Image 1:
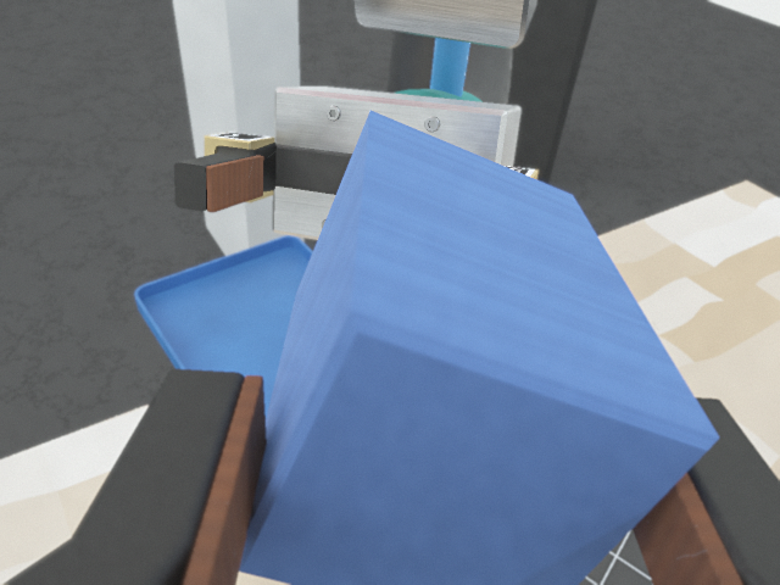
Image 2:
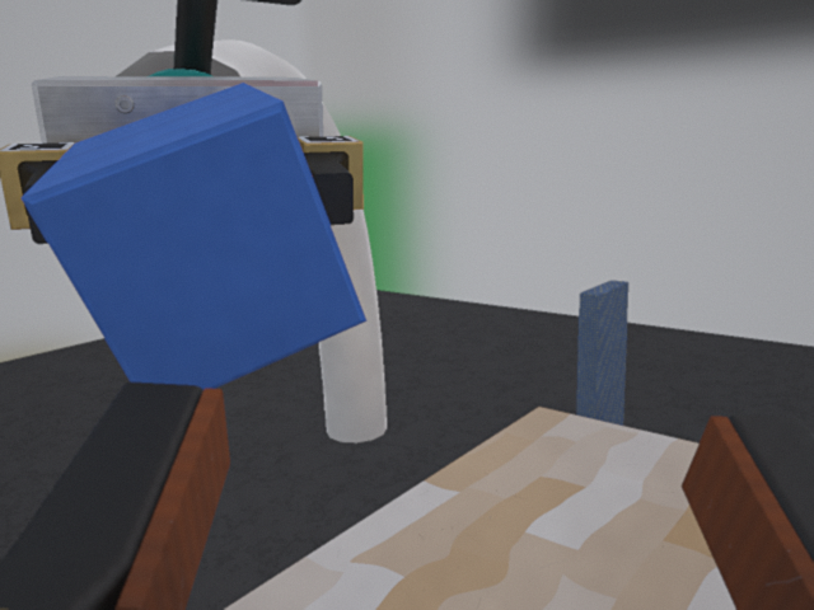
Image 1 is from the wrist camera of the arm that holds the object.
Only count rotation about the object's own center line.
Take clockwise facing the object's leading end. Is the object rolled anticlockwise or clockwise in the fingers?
Anticlockwise

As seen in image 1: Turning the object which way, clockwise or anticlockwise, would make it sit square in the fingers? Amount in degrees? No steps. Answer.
19° anticlockwise

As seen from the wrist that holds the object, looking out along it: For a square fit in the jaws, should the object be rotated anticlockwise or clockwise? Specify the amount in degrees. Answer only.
19° anticlockwise

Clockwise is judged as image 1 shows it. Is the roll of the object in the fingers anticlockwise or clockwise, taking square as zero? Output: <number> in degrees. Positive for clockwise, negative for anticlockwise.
19
